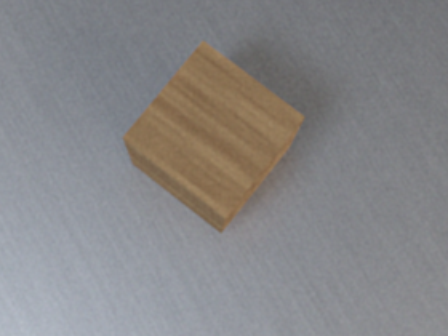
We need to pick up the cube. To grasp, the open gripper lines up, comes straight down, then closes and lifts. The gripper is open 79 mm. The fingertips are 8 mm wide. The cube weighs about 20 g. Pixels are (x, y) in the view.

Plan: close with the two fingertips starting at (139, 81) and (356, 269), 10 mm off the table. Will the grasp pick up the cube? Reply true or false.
true
